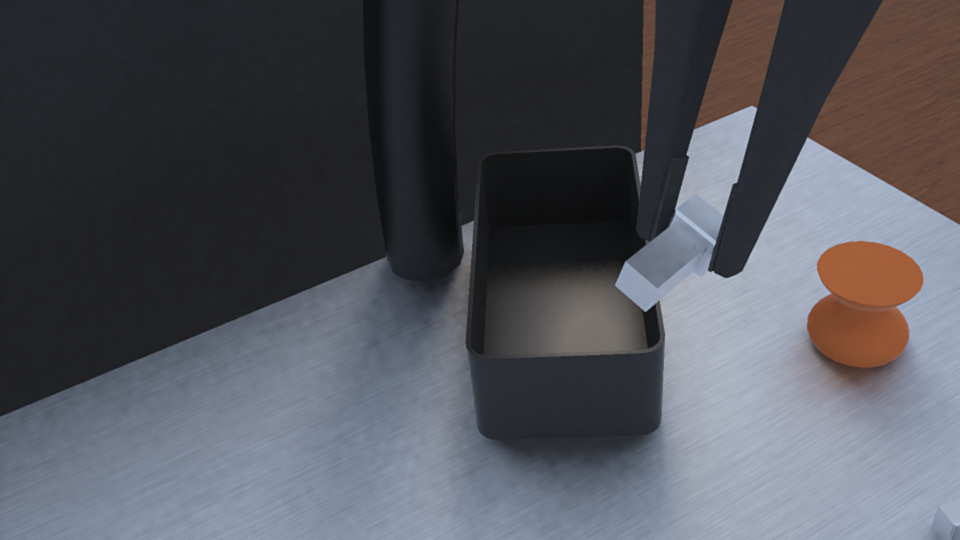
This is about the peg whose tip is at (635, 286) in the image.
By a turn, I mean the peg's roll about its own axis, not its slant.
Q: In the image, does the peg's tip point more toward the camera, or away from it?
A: toward

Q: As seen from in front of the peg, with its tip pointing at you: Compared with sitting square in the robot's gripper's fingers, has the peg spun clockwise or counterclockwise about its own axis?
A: clockwise

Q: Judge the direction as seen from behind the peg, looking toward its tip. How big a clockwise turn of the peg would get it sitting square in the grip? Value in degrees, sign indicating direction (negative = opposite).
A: 20

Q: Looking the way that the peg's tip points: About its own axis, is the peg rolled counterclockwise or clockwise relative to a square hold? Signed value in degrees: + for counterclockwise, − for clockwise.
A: 20

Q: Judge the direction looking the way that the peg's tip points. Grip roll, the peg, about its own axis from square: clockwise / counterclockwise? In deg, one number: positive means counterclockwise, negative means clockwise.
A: 20
